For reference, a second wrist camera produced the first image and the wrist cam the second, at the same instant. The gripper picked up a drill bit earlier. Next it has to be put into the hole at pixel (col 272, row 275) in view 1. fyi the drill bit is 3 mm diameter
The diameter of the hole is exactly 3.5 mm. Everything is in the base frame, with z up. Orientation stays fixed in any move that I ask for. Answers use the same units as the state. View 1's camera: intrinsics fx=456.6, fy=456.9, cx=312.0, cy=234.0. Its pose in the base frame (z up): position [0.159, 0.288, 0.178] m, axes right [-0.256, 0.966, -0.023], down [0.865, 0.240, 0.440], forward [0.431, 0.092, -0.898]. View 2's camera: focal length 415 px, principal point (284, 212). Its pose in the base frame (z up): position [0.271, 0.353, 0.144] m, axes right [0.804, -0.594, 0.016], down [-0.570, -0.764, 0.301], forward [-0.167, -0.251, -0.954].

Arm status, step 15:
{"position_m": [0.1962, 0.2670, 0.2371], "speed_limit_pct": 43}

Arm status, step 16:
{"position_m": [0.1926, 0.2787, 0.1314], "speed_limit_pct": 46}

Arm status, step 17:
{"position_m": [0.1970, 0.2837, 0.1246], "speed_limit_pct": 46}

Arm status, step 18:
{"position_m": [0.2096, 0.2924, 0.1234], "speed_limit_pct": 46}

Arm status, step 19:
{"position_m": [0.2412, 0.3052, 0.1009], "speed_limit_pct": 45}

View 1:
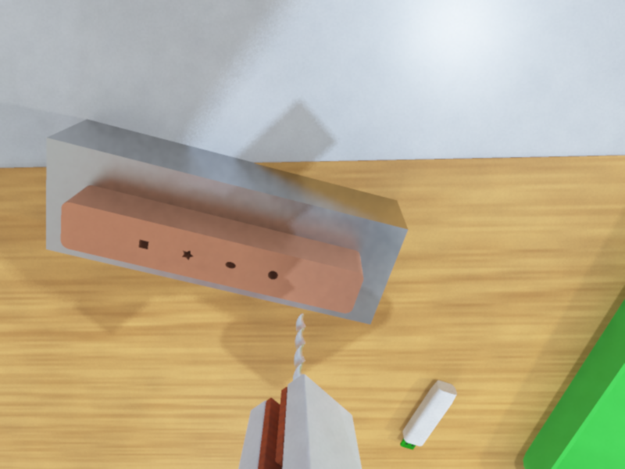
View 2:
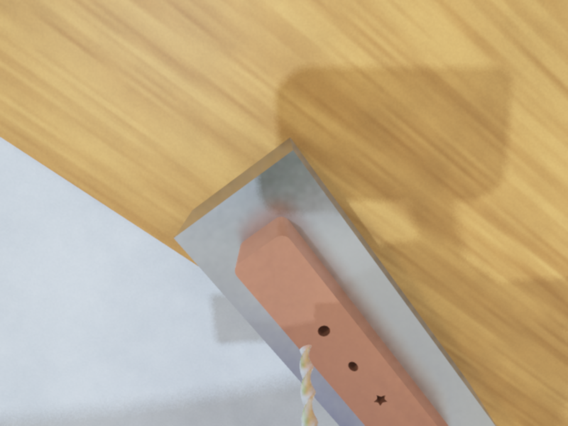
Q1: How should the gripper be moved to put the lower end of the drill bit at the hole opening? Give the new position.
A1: [0.2413, 0.2943, 0.0810]
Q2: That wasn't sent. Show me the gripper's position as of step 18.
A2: [0.2096, 0.2924, 0.1234]
